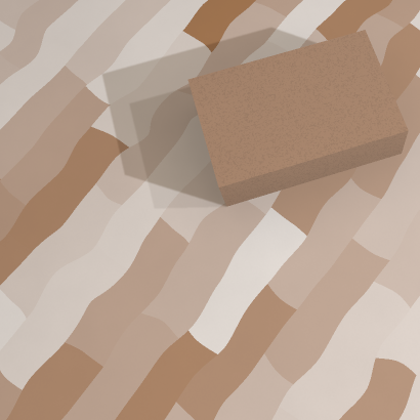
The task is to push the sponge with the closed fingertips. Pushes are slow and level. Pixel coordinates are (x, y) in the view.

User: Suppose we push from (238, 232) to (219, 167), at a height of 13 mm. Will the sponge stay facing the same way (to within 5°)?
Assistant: No.
